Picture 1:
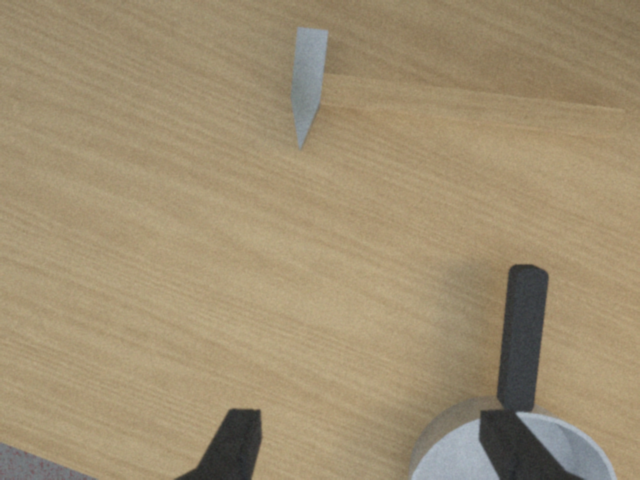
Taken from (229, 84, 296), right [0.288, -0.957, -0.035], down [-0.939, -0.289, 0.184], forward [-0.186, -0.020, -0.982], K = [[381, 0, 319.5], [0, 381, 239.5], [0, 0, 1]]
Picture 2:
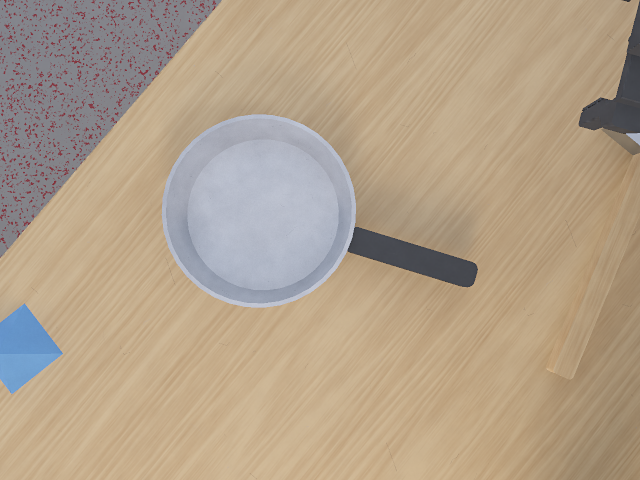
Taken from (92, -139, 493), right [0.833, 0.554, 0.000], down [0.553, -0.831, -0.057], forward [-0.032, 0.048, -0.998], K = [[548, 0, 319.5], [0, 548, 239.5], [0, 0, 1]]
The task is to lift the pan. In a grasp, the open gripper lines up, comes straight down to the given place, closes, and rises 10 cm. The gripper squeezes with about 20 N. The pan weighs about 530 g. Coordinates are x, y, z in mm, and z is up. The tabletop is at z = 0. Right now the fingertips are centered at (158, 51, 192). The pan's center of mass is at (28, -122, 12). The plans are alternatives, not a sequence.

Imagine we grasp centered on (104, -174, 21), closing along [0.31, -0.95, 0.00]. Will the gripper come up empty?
Yes.

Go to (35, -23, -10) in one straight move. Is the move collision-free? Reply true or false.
false

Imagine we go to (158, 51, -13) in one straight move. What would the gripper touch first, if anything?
The table
